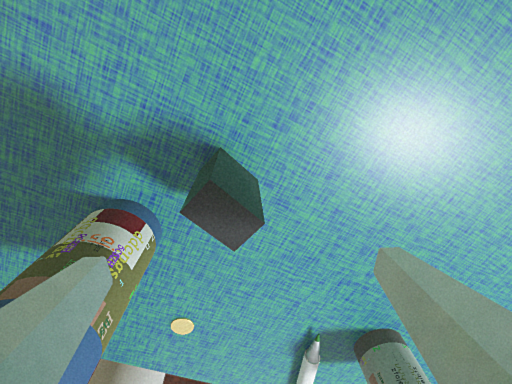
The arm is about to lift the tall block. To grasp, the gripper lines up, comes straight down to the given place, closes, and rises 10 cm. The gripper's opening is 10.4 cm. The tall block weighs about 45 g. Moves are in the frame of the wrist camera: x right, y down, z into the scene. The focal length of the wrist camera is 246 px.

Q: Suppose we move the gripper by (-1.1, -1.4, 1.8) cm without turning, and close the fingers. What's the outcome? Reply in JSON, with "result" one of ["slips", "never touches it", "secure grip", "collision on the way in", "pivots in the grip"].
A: {"result": "never touches it"}

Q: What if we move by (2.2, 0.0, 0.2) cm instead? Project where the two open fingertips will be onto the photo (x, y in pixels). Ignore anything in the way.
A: (170, 267) and (427, 258)

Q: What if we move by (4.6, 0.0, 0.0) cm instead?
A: (229, 269) and (489, 259)

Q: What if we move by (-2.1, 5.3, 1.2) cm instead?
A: (76, 383) and (315, 369)

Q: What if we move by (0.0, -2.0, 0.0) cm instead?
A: (109, 216) and (376, 209)

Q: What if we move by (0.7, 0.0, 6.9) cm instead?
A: (182, 236) and (337, 232)

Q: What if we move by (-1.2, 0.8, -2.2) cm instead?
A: (23, 320) and (370, 305)

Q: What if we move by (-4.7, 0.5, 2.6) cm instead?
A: (44, 263) and (257, 256)
